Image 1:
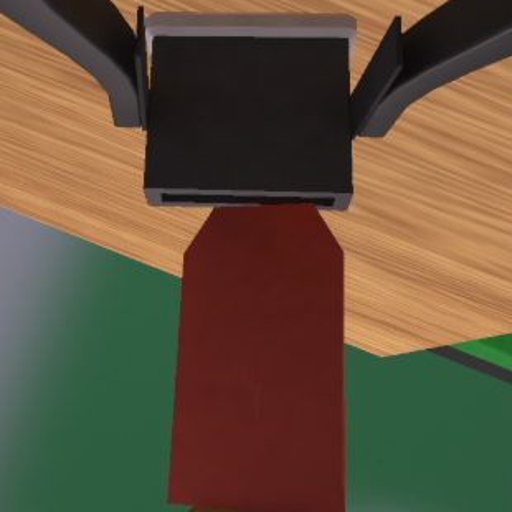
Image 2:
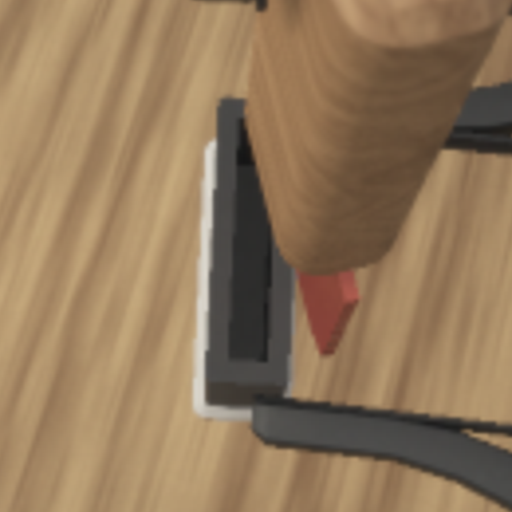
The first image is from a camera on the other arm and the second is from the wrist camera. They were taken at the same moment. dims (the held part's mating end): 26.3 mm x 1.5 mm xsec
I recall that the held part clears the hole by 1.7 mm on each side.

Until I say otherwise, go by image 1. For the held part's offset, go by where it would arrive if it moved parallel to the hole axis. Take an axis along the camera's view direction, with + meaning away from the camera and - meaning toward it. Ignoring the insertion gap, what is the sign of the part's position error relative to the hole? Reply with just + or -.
-
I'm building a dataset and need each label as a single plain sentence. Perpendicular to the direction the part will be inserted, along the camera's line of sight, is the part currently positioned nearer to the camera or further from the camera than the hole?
It is positioned nearer to the camera.
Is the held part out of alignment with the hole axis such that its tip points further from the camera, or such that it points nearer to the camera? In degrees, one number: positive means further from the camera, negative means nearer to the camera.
1
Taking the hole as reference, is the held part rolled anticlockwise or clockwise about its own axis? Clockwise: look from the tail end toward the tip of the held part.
Anticlockwise
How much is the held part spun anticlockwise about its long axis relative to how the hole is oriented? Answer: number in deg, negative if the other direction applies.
16
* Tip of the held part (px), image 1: (263, 205)
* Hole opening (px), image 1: (246, 199)
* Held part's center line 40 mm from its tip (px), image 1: (254, 464)
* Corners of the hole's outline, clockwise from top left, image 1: (159, 193), (335, 197), (333, 206), (161, 201)
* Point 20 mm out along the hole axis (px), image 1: (244, 317)
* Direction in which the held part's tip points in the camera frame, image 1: [0.07, -0.92, 0.38]
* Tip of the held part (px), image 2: (295, 258)
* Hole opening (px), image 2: (252, 238)
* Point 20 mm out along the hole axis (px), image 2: (257, 207)
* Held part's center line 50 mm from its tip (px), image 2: (322, 164)
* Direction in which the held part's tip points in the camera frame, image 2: [-0.01, 0.33, 0.95]
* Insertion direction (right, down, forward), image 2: [0.00, 0.31, 0.95]
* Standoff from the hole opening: 2.6 mm
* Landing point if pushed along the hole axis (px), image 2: (294, 262)
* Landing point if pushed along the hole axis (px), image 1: (263, 190)
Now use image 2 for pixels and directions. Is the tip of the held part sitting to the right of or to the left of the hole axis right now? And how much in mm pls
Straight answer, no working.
Right, 5.1 mm
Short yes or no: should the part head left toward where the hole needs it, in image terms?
Yes
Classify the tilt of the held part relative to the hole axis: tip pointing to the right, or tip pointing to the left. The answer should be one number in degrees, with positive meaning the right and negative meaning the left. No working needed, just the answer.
-1
